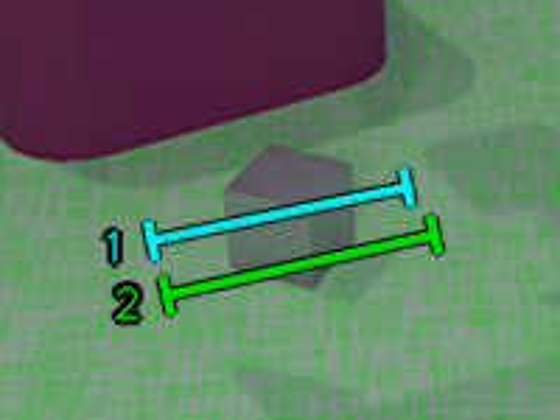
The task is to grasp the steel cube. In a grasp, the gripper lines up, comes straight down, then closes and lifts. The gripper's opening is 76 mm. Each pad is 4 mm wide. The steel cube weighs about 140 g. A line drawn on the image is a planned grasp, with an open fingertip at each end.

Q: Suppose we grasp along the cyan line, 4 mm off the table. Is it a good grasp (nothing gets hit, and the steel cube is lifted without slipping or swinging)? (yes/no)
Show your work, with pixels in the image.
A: Open fingertips: (151, 240) and (407, 187)
Way in: clear.
The fingers overlap it by 22 mm from their tips.
They meet a corner or a slope.
That's too steep for friction to hold.
Answer: no
